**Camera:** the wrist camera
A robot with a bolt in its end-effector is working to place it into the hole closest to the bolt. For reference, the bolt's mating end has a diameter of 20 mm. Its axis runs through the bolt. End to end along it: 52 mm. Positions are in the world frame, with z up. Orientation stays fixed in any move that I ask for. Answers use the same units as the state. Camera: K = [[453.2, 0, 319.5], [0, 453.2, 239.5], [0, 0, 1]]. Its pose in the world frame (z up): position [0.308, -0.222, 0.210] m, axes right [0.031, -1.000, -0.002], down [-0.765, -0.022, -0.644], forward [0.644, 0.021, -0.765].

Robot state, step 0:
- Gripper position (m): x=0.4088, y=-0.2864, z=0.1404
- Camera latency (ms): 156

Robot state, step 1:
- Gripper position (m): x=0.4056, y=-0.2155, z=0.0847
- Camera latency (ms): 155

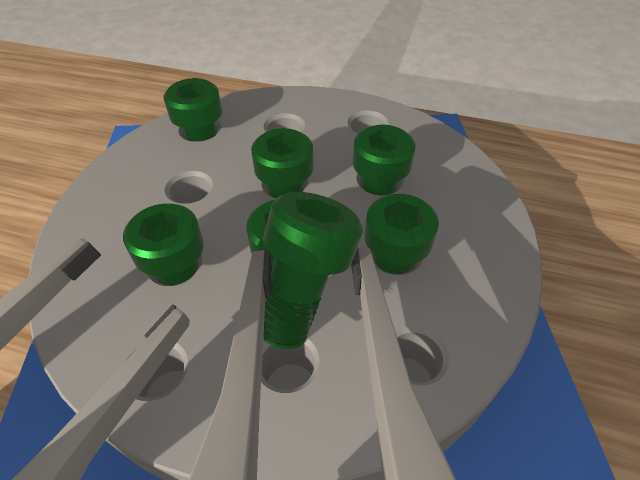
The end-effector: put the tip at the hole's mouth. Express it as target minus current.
x=-0.0044, y=-0.0016, z=-0.0155
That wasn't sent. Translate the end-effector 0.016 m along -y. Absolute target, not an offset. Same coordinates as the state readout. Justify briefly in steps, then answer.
Now at x=0.4056, y=-0.2155, z=0.0847
Move by x=0.0000, y=-0.0160, z=0.0000
x: 0.4056 + 0.0000 = 0.4056
y: -0.2155 - 0.0160 = -0.2315
z: 0.0847 + 0.0000 = 0.0847
Final answer: x=0.4056, y=-0.2315, z=0.0847
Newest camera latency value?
155 ms
